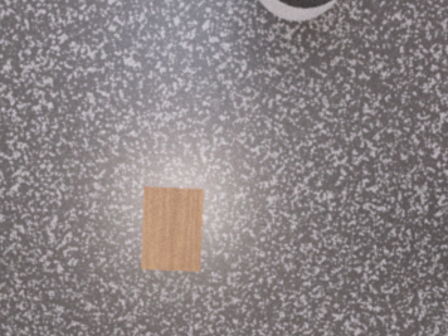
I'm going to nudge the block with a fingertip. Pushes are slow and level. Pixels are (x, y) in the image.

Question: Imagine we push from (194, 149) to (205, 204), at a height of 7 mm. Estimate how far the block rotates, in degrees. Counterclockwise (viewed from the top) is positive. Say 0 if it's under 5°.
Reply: -19
